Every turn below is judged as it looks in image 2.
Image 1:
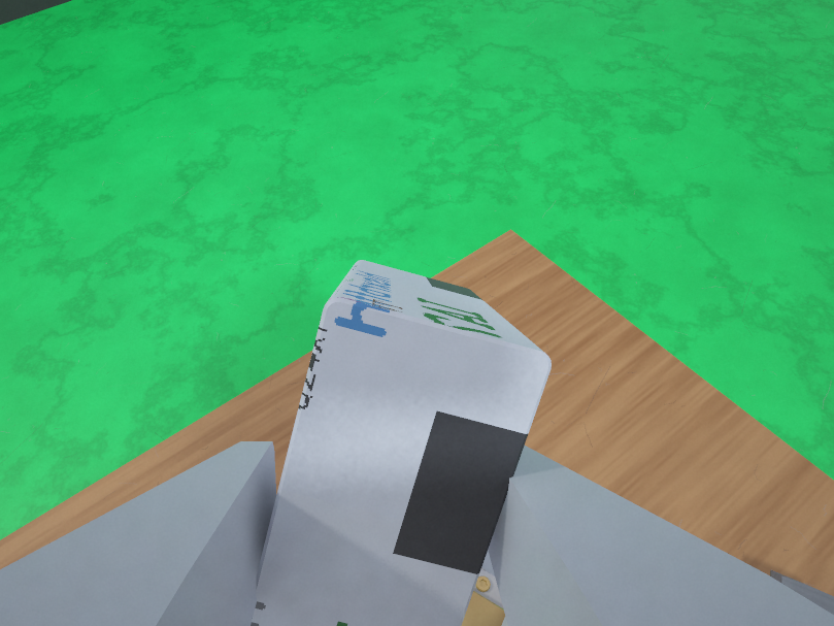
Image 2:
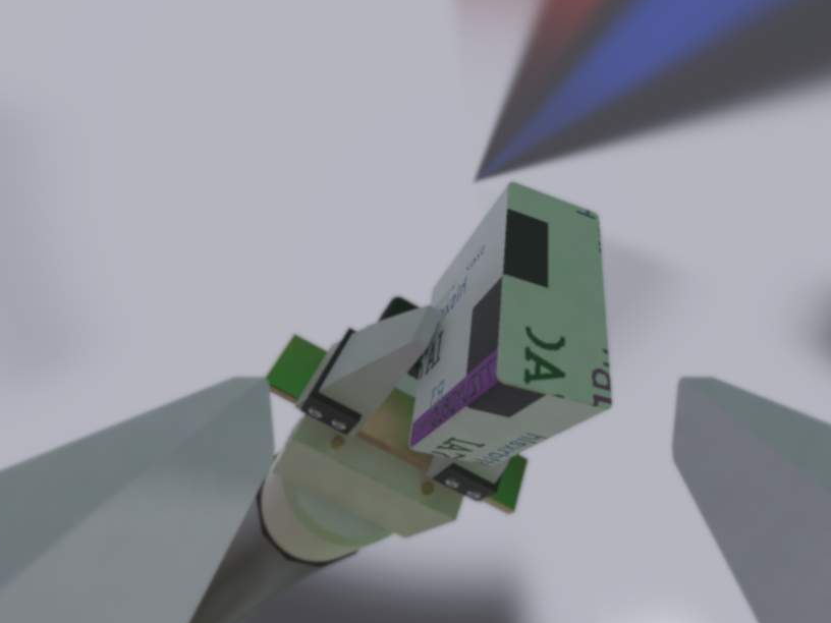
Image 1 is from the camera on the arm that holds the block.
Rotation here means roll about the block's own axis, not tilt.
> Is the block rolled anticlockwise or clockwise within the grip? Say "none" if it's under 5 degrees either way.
anticlockwise

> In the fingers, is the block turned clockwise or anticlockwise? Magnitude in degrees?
anticlockwise, 15 degrees
